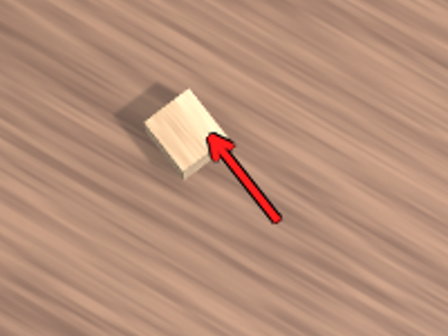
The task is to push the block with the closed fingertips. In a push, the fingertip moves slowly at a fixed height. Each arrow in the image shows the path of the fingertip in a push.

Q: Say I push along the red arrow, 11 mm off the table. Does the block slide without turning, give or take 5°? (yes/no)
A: no
